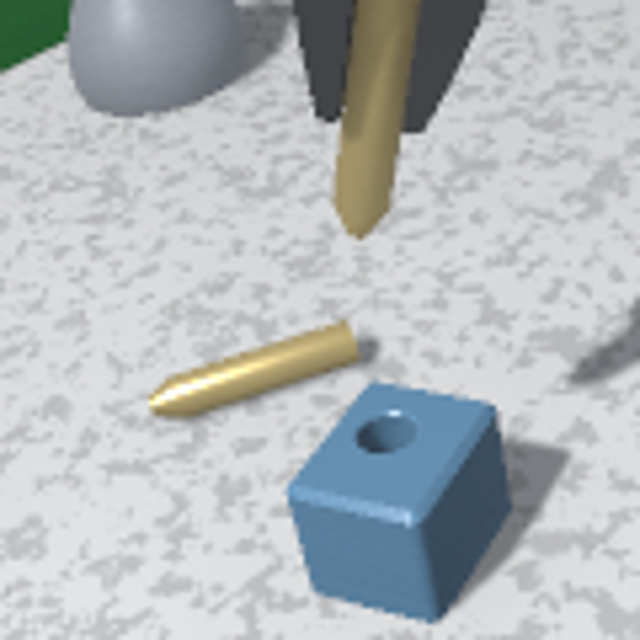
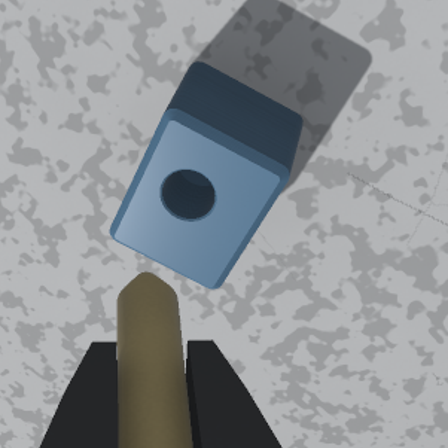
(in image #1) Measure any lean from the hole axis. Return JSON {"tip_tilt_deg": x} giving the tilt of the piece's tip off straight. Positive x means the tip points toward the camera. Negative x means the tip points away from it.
{"tip_tilt_deg": -4}
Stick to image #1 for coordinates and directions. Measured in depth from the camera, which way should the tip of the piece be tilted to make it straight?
Toward the camera
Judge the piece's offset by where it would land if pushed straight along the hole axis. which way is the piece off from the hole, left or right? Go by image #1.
right
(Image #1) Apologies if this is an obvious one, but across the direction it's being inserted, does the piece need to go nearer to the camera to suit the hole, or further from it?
nearer
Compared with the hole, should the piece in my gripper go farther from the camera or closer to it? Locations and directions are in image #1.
It should go closer to the camera.
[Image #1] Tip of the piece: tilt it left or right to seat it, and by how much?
Right by 16°
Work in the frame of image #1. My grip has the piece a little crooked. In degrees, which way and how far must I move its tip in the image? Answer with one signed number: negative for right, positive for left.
-16°
